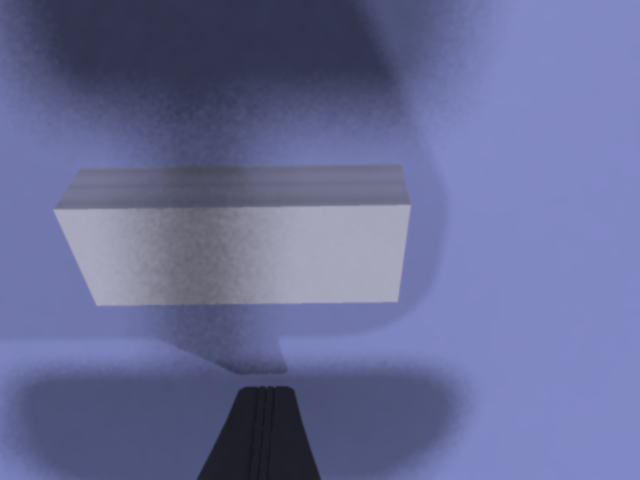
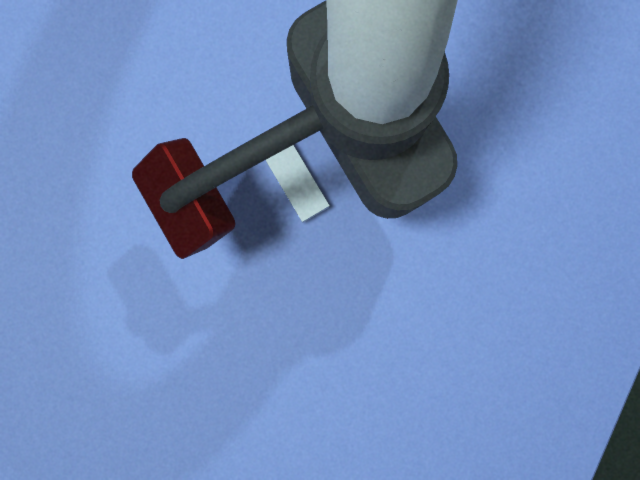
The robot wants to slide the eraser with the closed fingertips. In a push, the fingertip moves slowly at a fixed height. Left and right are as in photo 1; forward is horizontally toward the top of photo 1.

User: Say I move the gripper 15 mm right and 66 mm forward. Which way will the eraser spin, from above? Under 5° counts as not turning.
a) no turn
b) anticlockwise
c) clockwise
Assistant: b

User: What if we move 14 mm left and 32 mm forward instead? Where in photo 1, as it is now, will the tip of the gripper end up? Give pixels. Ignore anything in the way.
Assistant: (194, 311)

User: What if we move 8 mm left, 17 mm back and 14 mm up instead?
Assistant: (238, 469)

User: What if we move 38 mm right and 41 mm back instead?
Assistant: (395, 460)
